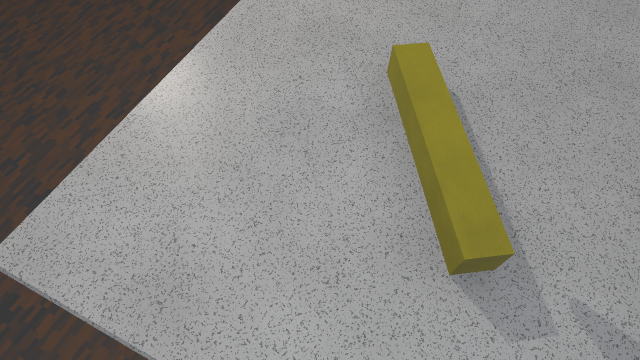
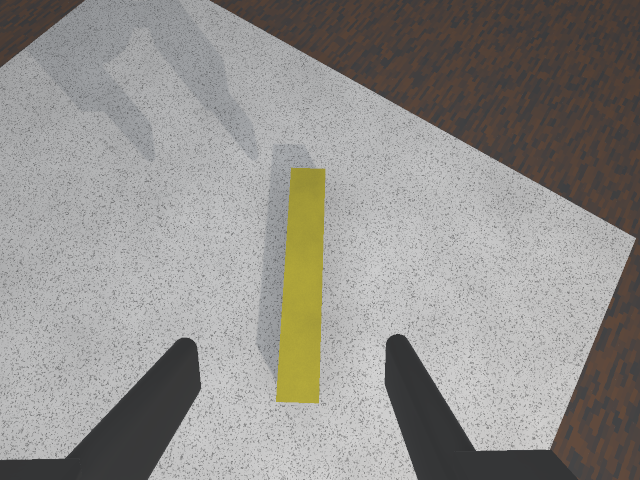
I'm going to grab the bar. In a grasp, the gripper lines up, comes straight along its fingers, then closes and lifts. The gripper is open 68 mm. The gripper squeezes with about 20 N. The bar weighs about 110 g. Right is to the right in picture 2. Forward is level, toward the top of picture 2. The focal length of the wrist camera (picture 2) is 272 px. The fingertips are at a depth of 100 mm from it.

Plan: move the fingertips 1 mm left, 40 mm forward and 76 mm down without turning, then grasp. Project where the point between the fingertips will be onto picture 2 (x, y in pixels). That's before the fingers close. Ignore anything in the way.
(302, 279)

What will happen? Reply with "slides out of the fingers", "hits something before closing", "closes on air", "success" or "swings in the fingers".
closes on air
